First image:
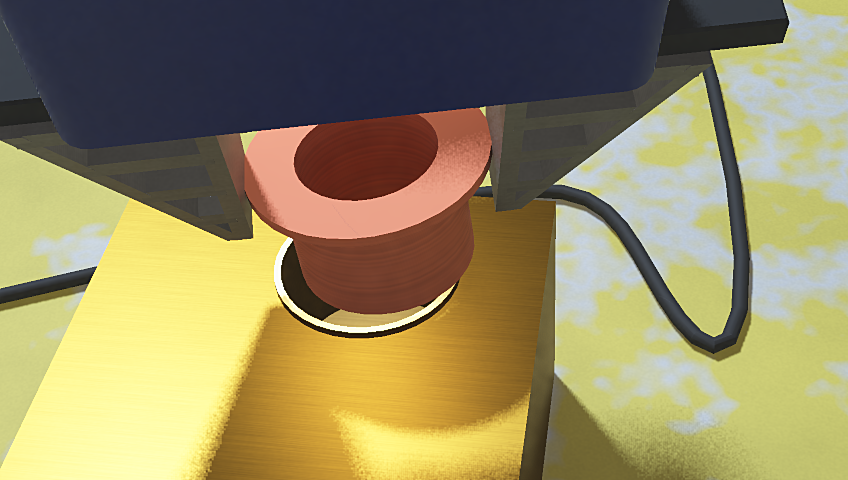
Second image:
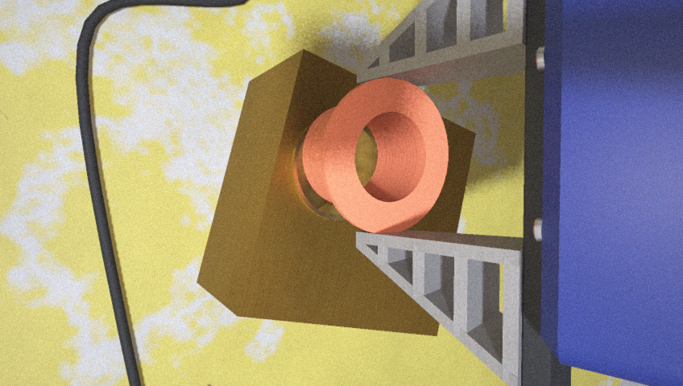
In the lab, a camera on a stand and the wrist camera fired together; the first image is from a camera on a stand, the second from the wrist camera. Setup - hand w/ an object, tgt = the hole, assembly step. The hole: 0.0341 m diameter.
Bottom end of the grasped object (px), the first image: [387, 250]
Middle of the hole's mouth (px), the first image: [367, 263]
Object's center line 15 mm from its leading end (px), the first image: [374, 192]
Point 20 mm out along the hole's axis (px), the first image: [357, 186]
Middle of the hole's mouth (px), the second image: [340, 168]
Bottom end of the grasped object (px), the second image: [346, 155]
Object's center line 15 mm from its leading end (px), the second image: [372, 156]
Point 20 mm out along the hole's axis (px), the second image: [375, 166]
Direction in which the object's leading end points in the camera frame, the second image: [-0.53, -0.10, 0.85]
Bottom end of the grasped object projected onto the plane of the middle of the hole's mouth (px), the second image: [341, 156]
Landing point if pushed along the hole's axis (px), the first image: [388, 262]
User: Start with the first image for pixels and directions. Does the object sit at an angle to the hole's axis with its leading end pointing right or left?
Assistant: Right
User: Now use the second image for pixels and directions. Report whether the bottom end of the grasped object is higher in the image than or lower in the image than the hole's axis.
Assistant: Higher
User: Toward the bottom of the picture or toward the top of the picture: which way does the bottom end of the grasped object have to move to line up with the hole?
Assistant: Down
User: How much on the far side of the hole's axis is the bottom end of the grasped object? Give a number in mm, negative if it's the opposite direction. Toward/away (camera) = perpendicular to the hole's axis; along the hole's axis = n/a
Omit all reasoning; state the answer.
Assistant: +0.8
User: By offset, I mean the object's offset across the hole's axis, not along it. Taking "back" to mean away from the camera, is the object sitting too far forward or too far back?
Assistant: too far back
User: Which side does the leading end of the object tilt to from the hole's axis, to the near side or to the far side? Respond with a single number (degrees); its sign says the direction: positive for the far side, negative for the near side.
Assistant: +0.7
